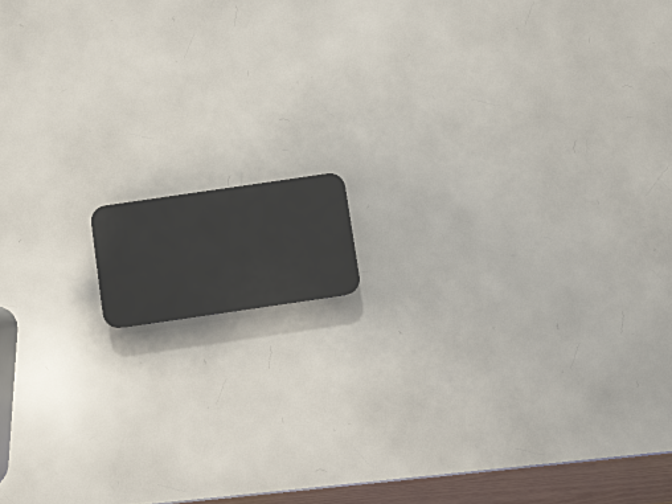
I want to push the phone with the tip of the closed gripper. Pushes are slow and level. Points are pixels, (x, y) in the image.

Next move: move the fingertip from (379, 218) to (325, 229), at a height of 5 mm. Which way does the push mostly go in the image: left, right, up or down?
left

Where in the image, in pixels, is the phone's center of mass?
(225, 250)

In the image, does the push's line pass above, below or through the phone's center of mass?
Through it

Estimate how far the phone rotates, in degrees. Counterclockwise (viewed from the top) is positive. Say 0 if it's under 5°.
0
